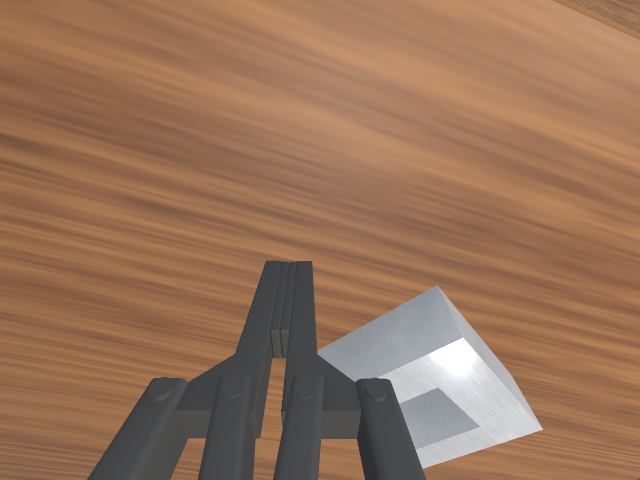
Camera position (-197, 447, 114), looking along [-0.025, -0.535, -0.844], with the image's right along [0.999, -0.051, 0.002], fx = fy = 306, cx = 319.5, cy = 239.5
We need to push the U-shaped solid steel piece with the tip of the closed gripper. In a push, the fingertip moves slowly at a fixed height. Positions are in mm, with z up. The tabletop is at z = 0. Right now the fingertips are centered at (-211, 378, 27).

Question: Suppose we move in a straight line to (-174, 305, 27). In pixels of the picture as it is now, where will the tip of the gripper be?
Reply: (383, 388)

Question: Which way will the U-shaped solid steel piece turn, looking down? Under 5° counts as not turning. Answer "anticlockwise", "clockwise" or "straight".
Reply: anticlockwise

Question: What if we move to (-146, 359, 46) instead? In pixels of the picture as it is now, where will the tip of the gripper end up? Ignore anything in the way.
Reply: (486, 346)

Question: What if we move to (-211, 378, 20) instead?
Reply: (291, 262)
